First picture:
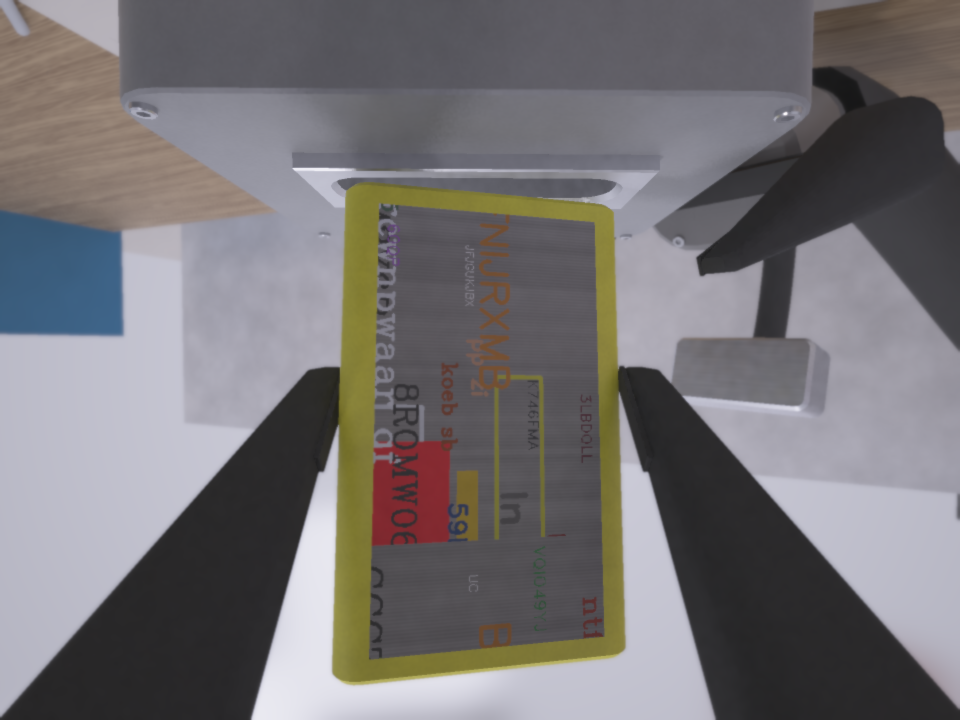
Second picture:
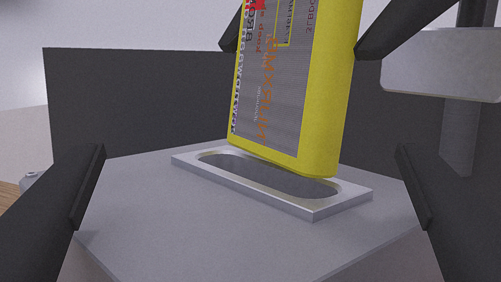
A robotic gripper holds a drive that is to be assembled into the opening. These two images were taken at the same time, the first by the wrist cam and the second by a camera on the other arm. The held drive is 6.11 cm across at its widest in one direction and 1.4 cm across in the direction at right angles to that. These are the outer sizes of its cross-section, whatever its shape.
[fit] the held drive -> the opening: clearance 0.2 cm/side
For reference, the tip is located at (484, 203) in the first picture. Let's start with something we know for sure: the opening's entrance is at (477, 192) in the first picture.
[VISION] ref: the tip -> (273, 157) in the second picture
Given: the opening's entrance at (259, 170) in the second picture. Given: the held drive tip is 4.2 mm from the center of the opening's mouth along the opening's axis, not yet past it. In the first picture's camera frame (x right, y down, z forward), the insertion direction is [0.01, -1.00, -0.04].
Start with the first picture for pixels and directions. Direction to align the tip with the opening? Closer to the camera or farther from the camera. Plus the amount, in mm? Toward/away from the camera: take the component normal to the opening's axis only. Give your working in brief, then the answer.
The first picture: tip at (484, 203), opening at (477, 192)
The second picture: tip at (273, 157), opening at (259, 170)
Let g be the gap along the axis, d the offset away from the first picture's camera, and s the offset to the right in the first picture
s ≈ 1.8 mm
In the first picture it looks 2.5 mm out along the axis: 0.96 g + 0.28 d = 2.5
In the second picture it looks 5.0 mm across the axis (right is positive): -0.74 d + 0.67 s = 5.0
Solving: g = 4.1 mm, d = -5.1 mm
So: 5.1 mm farther

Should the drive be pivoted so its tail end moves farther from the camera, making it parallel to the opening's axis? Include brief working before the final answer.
If it were straight, the drive would be seen about 75° from end-on
It's seen about 67° from end-on
Its tail end leans 75 - 67 = 8° closer to the camera, so its tip points farther from the camera
So: yes

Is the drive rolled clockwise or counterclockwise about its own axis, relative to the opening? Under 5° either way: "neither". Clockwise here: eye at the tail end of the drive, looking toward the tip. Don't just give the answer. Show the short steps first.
Across its tip, its midline runs from (352, 191) to (603, 214)
Matched to the opening, that would run from (356, 203) to (613, 203)
So it's rolled about 12° clockwise
So: clockwise

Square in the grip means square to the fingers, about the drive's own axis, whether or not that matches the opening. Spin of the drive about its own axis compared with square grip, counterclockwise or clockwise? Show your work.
Across its tip, its midline runs from (352, 191) to (603, 214)
Square in the fingers, that would run from (356, 203) to (613, 203)
So it's rolled about 12° clockwise
So: clockwise

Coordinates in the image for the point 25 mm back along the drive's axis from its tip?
(484, 312)

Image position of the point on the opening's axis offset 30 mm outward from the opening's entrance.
(476, 318)

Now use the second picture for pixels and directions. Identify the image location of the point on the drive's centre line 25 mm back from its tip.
(282, 90)

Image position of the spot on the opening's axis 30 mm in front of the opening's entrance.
(261, 88)

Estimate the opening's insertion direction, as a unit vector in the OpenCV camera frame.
[-0.01, 0.97, 0.23]

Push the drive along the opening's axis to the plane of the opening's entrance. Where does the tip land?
(273, 168)

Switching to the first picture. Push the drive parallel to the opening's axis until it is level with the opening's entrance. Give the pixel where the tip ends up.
(484, 185)
